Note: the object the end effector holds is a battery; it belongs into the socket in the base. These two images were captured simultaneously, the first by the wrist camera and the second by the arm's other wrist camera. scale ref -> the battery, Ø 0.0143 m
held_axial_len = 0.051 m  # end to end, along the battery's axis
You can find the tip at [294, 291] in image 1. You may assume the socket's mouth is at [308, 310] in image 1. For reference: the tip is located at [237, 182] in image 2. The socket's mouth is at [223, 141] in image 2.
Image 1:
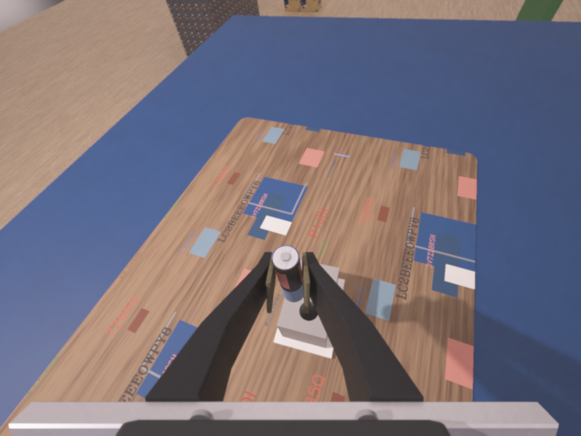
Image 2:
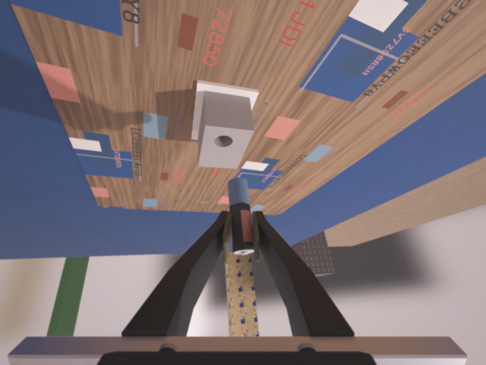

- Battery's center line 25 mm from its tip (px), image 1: [290, 276]
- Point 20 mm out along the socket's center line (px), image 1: [307, 302]
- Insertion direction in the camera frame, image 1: [0.09, 0.58, 0.81]
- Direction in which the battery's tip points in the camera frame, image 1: [0.10, 0.56, 0.82]
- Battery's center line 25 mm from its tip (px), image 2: [240, 214]
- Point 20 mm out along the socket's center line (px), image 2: [224, 163]
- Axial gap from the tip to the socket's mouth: 36.0 mm
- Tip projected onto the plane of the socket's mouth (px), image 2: [233, 142]
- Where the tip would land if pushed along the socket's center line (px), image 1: [298, 308]
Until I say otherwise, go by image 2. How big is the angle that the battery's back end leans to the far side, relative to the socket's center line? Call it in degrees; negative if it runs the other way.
-0.9
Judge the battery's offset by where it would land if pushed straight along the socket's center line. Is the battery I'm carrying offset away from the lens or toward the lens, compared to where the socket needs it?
It's offset away from the lens.
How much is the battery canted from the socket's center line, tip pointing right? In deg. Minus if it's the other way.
-0.3
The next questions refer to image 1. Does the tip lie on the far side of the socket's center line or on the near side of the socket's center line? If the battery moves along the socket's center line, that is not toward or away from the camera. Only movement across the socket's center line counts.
Far side
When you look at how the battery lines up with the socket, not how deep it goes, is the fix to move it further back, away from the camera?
No
